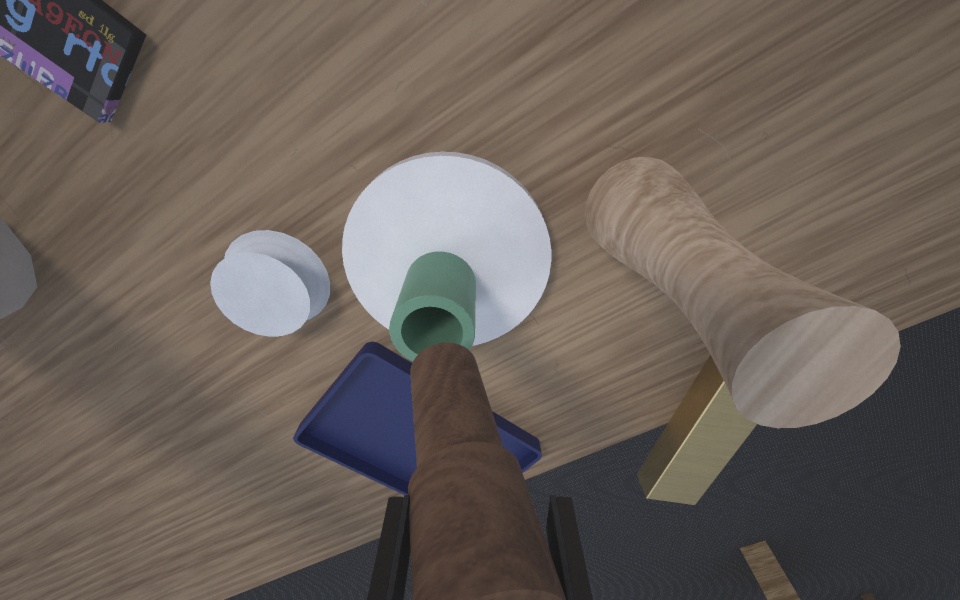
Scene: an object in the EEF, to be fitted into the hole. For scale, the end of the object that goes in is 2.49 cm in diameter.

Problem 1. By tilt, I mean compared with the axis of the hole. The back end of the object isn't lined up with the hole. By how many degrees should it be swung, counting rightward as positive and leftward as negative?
-10°
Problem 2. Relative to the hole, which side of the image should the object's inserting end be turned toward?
Right
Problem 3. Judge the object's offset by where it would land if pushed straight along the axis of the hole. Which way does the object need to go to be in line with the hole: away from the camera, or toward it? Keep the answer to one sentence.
It needs to go toward the camera.
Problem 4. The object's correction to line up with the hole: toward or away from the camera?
Toward
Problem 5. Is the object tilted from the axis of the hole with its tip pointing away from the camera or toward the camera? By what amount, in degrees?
5° away
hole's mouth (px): (432, 333)
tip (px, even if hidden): (443, 367)
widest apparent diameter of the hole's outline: 62 px
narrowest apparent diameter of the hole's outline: 51 px
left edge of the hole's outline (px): (401, 328)
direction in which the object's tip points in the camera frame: [-0.19, -0.45, 0.87]
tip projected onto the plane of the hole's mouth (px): (446, 341)
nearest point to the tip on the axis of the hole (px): (427, 358)
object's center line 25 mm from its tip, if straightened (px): (437, 417)
